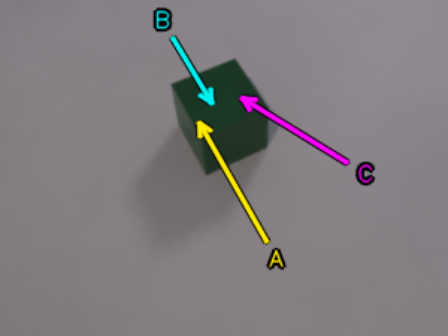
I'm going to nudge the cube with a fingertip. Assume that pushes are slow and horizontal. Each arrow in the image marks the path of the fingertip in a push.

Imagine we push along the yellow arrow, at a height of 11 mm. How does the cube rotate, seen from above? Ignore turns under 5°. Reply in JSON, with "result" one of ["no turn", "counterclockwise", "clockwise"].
{"result": "clockwise"}

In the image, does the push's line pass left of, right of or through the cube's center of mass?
Left of it

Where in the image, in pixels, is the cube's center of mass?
[220, 116]

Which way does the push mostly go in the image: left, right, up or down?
up
